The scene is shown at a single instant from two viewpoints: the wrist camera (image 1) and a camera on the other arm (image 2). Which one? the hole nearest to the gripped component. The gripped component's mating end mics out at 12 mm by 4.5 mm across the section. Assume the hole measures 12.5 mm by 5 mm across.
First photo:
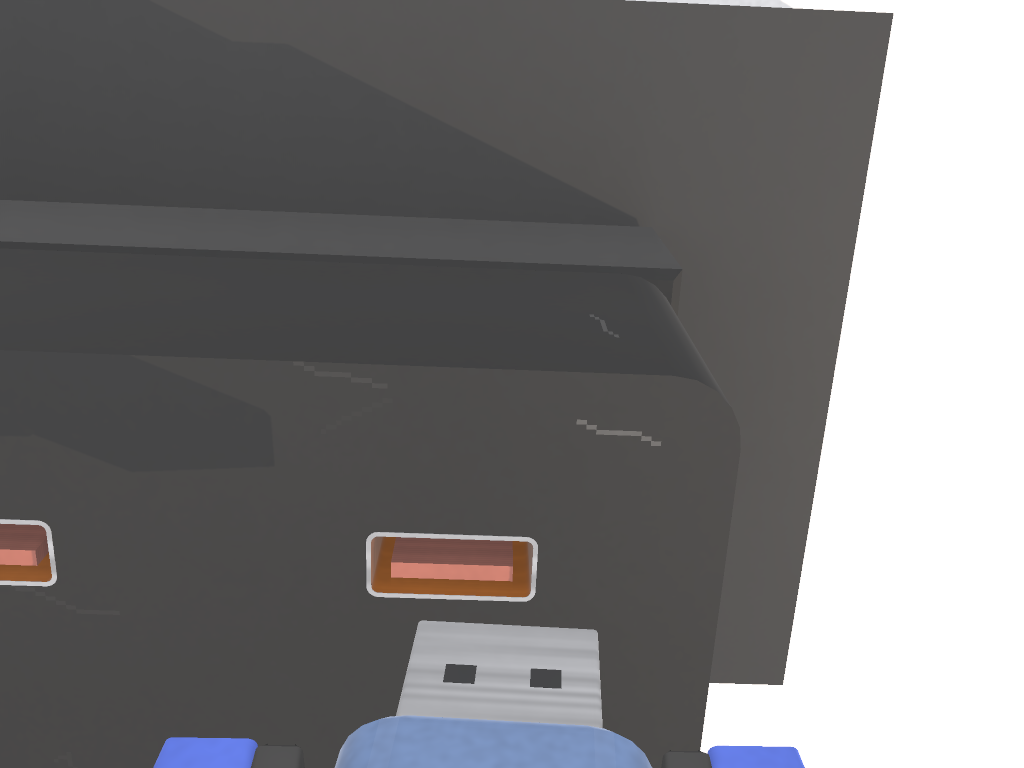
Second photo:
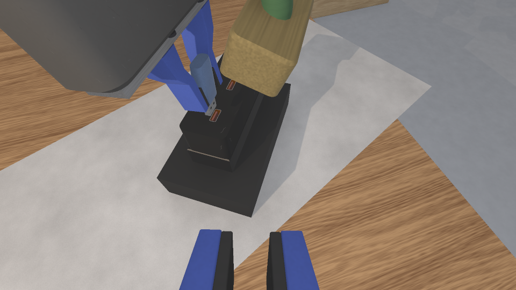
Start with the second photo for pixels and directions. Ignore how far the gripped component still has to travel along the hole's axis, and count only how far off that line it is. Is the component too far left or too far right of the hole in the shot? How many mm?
Left, 2.3 mm

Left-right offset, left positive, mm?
2.3 mm

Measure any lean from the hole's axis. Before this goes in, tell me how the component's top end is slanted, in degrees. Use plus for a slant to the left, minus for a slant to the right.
-1.6°

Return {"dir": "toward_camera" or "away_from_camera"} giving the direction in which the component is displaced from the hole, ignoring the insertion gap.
{"dir": "toward_camera"}

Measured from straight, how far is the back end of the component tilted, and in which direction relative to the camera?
3.2°, away from the camera

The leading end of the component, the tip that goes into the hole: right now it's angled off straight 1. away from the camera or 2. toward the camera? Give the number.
2

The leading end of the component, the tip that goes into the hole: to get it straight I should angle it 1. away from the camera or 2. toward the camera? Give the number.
1
